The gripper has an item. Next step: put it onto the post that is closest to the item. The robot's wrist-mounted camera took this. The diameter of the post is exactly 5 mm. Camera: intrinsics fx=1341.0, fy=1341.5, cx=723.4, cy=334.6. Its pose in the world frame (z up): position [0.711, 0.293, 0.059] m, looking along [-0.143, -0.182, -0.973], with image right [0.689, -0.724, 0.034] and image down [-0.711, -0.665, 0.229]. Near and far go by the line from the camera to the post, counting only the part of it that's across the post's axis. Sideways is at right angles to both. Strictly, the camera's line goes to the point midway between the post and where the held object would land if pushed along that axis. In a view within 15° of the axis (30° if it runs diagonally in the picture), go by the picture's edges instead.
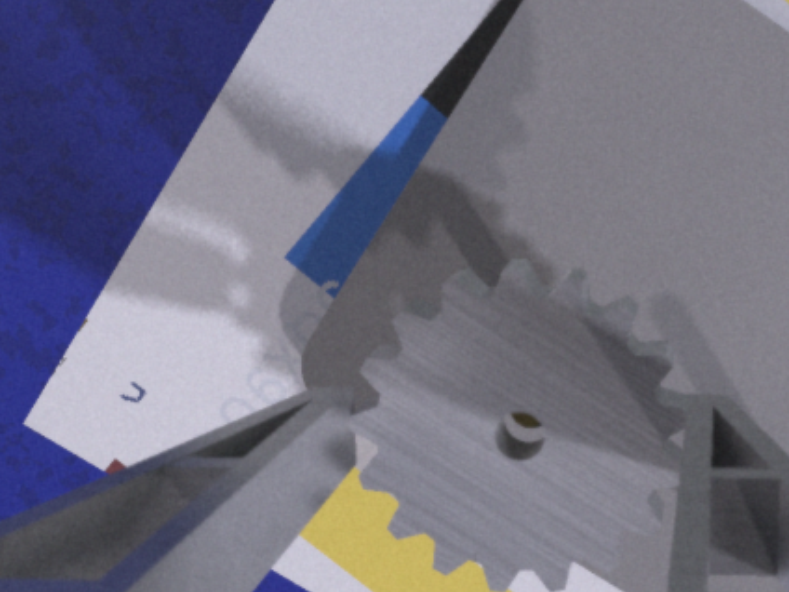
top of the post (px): (530, 410)
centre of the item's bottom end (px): (528, 418)
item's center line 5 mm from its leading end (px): (522, 430)
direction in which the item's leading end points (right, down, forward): [0.00, -0.22, 0.98]
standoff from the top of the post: 3.7 mm
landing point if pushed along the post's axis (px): (531, 410)
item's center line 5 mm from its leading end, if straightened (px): (523, 431)
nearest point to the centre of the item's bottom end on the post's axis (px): (527, 418)

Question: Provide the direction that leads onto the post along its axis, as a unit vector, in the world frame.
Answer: [0.00, 0.00, -1.00]

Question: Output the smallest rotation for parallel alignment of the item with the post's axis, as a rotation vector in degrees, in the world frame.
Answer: [2, 1, 0]

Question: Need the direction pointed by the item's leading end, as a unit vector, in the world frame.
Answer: [0.02, -0.03, -1.00]

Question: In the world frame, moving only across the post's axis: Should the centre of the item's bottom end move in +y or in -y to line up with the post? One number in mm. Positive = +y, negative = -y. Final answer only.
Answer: +0.1
